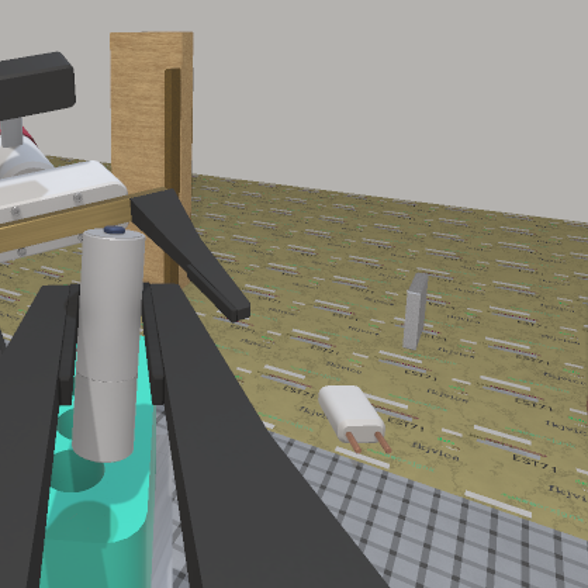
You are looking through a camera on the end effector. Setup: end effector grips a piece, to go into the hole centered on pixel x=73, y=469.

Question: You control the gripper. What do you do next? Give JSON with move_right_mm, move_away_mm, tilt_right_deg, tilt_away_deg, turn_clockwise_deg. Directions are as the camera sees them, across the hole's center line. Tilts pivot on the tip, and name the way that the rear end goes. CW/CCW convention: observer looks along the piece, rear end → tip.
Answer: {"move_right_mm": -7.1, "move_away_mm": 10.4, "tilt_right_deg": -4, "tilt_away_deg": -9, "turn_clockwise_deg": 0}
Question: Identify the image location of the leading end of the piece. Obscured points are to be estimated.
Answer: (102, 447)
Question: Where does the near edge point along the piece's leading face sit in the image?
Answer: (104, 464)
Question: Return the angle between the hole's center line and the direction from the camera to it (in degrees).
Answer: 52.0°
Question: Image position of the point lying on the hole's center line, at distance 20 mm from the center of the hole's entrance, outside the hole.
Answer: (71, 397)
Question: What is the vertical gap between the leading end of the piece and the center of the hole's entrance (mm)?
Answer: 13.6 mm
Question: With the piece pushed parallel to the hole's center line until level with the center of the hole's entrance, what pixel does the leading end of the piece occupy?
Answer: (103, 498)
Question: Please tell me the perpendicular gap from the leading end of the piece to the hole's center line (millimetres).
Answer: 12.6 mm
